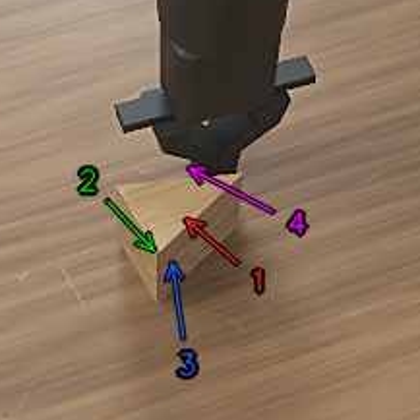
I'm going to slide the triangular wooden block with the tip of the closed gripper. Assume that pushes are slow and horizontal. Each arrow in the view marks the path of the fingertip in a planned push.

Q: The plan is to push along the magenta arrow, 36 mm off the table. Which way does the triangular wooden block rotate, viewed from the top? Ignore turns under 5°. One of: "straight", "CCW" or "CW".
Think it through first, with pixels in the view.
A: The push goes from (273, 211) to (189, 168).
In the view, it goes mostly left.
The center of mass is at (171, 230). Projected to the push's height, it's at (172, 213).
The push's line passes above the center of mass.
Pushing left, above the center of mass, turns it counterclockwise.
Answer: CCW
